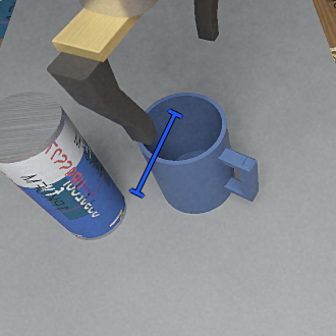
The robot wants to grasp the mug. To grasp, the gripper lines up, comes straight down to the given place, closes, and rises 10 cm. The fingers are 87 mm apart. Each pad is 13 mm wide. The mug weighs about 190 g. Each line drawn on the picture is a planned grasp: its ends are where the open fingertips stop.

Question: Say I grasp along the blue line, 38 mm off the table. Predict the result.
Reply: It slips out as the fingers close.
